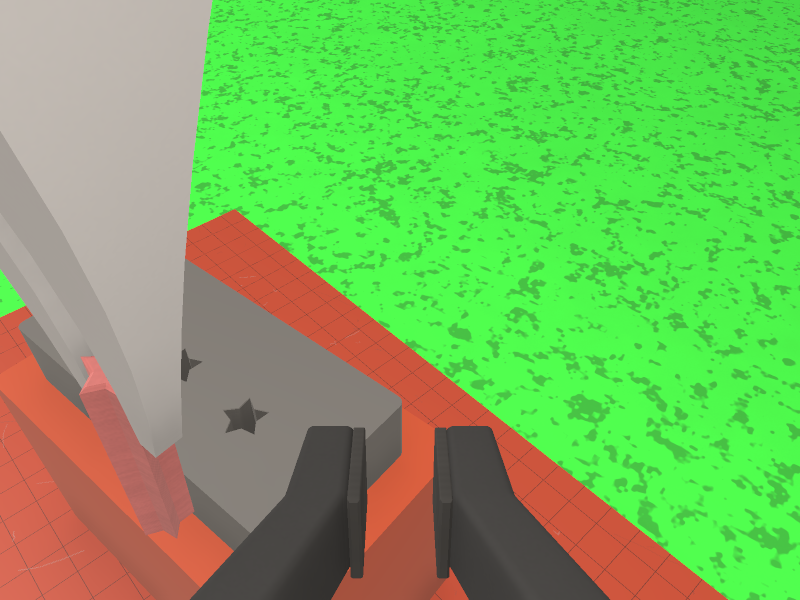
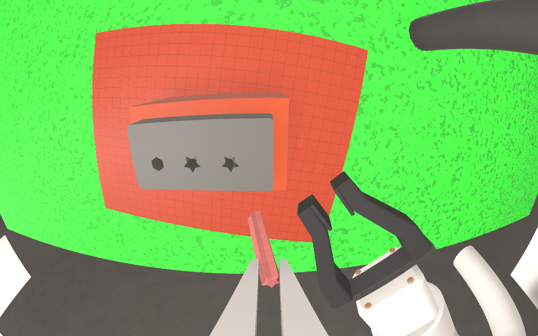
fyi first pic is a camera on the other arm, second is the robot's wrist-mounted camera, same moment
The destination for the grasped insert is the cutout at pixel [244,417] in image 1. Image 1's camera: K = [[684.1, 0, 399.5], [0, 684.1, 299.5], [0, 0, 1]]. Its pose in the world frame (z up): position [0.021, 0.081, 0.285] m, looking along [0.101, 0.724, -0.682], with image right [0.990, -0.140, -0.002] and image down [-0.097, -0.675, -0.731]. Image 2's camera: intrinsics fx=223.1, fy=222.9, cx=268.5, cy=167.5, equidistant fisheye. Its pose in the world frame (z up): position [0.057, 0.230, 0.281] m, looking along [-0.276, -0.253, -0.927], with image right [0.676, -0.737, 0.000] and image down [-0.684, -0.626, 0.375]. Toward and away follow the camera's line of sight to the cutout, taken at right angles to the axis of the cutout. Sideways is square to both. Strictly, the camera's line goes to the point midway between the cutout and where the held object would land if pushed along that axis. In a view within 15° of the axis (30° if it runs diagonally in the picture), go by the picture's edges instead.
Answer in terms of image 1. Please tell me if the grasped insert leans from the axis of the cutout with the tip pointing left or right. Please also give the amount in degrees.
left, 3°

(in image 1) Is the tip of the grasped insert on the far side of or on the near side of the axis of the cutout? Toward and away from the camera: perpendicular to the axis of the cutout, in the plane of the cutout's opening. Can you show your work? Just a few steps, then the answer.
Image 1: tip at (167, 517), cutout at (244, 417)
Image 2: tip at (254, 215), cutout at (230, 163)
Let g be the gap along the axis, d the offset away from image 1's camera, and s the offset to the right in image 1
s ≈ -26.1 mm
In image 1 it looks -17.9 mm out along the axis: 0.63 g + 0.77 d + 0.08 s = -17.9
In image 2 it looks 33.3 mm across the axis (right is positive): -1.0 d - 0.03 s = 33.3
Solving: g = 14.6 mm, d = -32.5 mm
So: near side

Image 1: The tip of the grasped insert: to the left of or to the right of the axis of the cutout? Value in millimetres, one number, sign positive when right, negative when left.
-26.1

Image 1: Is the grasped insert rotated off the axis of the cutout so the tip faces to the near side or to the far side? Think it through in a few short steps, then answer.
Tip at (167, 517)
30 mm back along its center line: (147, 463)
If it were straight, that would be at (134, 443)
The difference has a component of 21.8 px to the near side
At about 3.79 px/mm, that's 21.8 / 3.79 = 5.8 mm
Its back end leans asin(5.8 / 30) = 11° that way, so its tip points to the far side
So: far side

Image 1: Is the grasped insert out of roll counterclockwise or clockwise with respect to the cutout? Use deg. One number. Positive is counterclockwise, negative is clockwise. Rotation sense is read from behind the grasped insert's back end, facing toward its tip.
0

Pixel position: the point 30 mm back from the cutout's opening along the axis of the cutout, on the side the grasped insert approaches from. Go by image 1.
(226, 348)

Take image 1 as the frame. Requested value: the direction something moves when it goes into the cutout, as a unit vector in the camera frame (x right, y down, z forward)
[0.00, 0.73, 0.68]

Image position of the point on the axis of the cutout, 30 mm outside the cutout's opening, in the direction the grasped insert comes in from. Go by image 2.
(223, 180)

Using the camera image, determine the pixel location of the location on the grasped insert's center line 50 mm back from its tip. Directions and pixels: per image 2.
(266, 262)

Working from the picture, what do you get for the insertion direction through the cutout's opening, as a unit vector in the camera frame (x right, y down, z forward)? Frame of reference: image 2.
[0.00, -0.37, 0.93]

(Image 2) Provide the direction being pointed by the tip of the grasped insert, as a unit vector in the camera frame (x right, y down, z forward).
[-0.19, -0.40, 0.90]

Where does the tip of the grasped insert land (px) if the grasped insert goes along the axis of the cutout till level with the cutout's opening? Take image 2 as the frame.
(255, 205)

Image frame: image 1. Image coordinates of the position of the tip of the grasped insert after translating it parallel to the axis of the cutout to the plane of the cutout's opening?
(181, 547)
